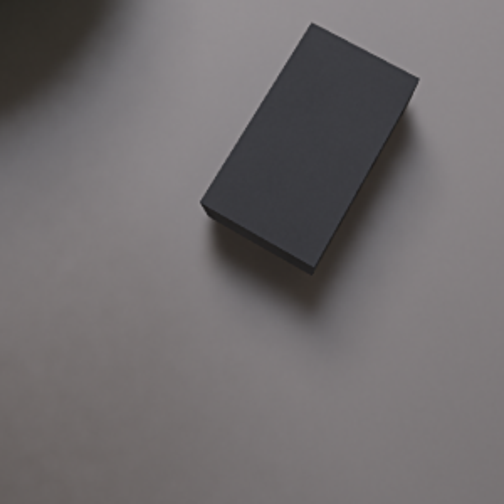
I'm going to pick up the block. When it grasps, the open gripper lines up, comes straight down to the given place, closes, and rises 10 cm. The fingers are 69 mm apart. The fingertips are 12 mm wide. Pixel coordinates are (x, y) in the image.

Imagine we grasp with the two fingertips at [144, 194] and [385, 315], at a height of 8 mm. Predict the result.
It's held firmly, and lifts cleanly.
